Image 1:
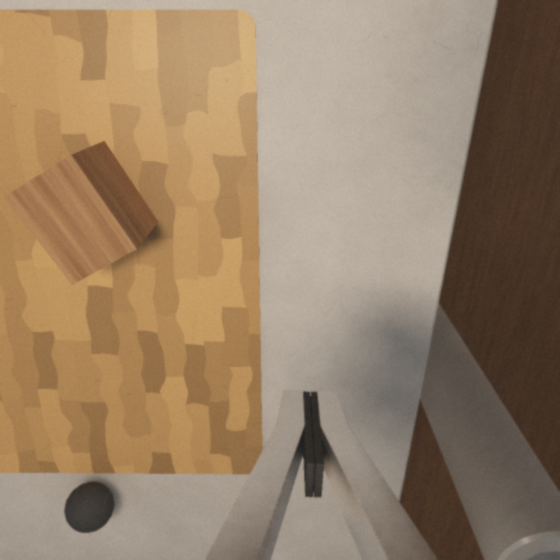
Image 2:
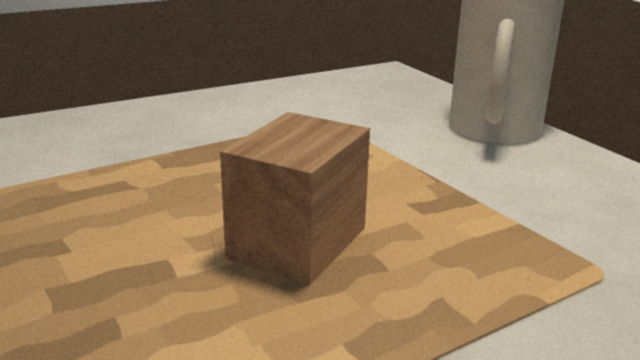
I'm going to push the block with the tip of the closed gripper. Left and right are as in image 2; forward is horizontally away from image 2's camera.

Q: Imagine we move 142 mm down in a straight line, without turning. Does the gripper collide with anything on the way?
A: No
